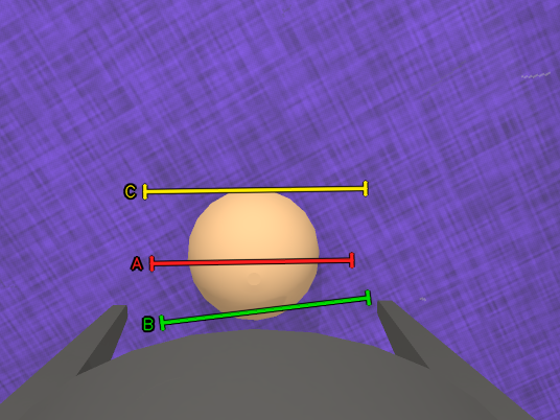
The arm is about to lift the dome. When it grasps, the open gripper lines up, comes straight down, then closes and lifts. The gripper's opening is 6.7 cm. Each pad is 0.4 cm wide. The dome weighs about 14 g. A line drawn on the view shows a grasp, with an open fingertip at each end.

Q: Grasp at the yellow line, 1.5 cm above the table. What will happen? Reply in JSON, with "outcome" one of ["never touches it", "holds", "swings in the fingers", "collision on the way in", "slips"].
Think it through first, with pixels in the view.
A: Open fingertips: (144, 191) and (365, 188)
Way in: clear.
Between the pads: nothing. They close 0.7 cm to the side of it.
Answer: {"outcome": "never touches it"}
